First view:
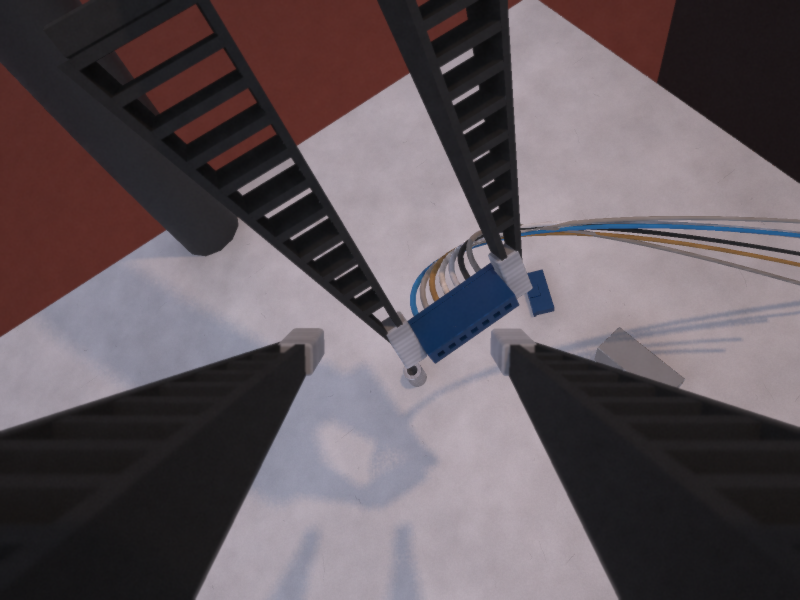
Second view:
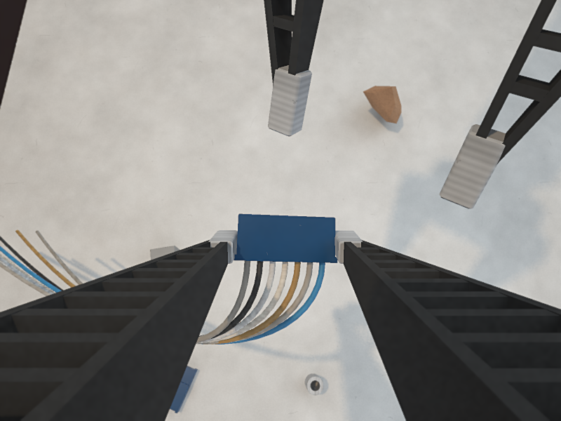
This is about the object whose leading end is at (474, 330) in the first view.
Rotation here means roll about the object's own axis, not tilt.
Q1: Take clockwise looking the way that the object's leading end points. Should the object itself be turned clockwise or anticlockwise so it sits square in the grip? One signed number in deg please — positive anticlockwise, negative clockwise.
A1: 6.1
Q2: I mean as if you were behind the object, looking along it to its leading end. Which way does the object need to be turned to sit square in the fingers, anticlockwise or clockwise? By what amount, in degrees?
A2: Anticlockwise, 6.1 deg
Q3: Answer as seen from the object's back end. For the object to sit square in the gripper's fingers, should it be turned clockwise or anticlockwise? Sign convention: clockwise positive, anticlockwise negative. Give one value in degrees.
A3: -6.1
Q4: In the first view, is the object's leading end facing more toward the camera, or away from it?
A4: Toward
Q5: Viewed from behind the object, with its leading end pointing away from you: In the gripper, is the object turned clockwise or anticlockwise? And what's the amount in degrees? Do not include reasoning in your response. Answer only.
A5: Clockwise, 6.1 deg
